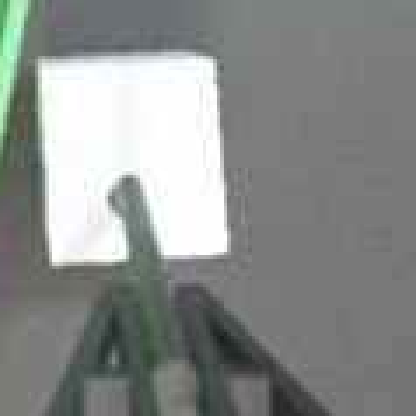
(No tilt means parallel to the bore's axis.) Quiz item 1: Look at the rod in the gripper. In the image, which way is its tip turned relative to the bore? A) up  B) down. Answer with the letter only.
A

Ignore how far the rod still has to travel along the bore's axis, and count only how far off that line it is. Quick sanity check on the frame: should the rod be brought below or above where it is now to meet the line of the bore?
Below

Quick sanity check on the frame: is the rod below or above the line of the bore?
Above

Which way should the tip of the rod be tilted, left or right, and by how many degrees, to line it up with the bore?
Left, 3.0 degrees

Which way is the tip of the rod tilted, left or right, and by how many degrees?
Right, 3.0 degrees

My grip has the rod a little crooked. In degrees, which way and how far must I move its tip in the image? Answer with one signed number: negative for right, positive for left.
3.0°
